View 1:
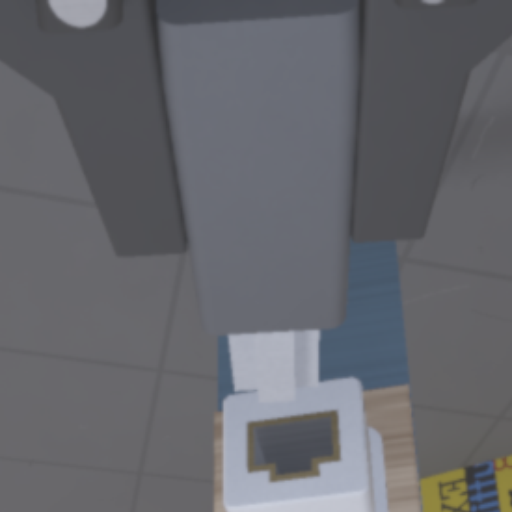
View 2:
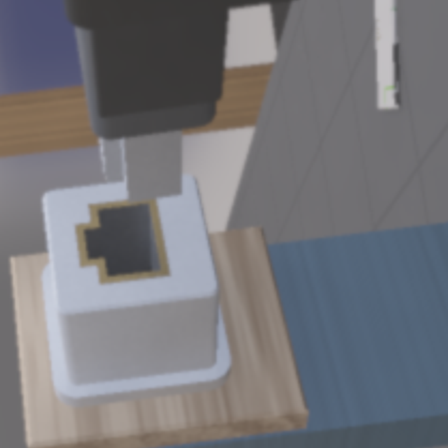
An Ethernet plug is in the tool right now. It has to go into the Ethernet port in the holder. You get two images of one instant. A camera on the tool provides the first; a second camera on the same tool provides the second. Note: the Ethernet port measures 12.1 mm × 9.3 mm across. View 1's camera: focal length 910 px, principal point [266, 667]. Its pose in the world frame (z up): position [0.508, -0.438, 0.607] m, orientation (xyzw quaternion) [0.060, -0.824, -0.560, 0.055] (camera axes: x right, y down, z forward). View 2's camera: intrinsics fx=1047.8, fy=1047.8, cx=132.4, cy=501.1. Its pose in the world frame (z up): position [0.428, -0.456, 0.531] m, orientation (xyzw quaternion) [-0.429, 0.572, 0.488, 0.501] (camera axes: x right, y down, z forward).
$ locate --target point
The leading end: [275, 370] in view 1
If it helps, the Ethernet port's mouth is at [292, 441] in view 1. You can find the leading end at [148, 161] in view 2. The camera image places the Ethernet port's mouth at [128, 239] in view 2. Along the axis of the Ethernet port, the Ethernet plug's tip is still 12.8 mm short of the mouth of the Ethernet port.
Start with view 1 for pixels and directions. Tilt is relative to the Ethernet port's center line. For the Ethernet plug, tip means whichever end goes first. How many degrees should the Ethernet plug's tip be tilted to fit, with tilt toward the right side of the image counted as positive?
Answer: 8.3°

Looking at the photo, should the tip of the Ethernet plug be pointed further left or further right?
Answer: It should be pointed further right.

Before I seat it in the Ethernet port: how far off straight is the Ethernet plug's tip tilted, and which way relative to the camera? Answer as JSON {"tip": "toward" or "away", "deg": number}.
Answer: {"tip": "away", "deg": 2.7}

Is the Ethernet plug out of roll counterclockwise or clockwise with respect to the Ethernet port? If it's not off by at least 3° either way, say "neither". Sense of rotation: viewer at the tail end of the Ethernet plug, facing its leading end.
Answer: neither

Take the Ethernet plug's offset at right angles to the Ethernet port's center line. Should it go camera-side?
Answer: Yes.

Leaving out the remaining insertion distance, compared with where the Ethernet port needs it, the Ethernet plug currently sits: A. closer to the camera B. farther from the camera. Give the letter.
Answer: B
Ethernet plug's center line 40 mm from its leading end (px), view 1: [262, 108]
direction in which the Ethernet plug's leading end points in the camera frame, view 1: [0.04, 0.35, 0.94]
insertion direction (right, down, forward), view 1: [0.19, 0.36, 0.91]
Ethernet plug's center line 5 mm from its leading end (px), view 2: [146, 133]
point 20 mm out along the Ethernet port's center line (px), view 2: [120, 118]
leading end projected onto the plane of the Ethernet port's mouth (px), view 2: [151, 235]
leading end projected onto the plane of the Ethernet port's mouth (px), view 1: [290, 425]

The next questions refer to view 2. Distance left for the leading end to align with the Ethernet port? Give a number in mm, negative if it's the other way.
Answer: 3.0

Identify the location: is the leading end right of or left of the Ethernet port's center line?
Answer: right
